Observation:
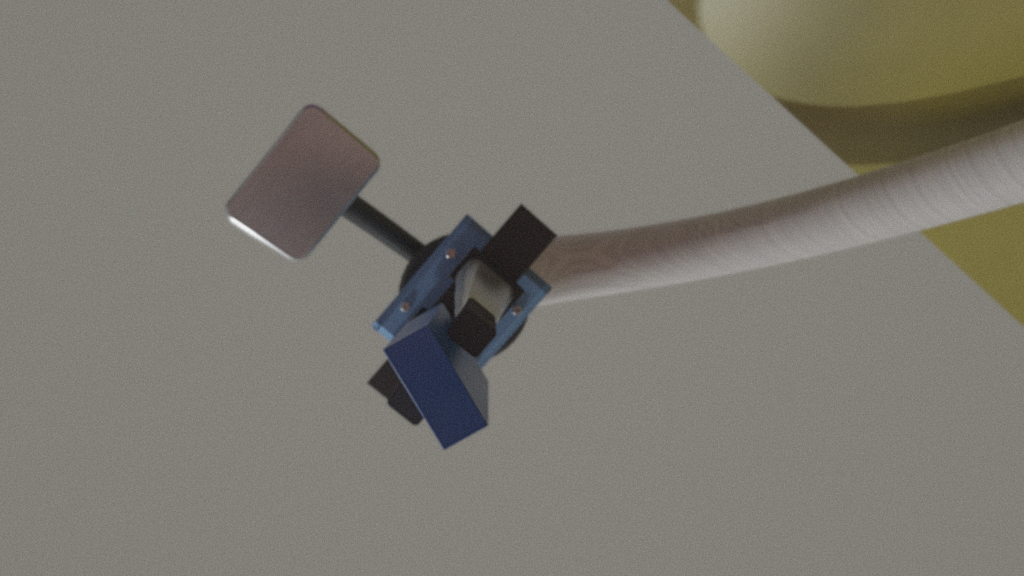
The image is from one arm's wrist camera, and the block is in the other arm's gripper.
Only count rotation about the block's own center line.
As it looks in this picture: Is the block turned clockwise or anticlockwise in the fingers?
Clockwise
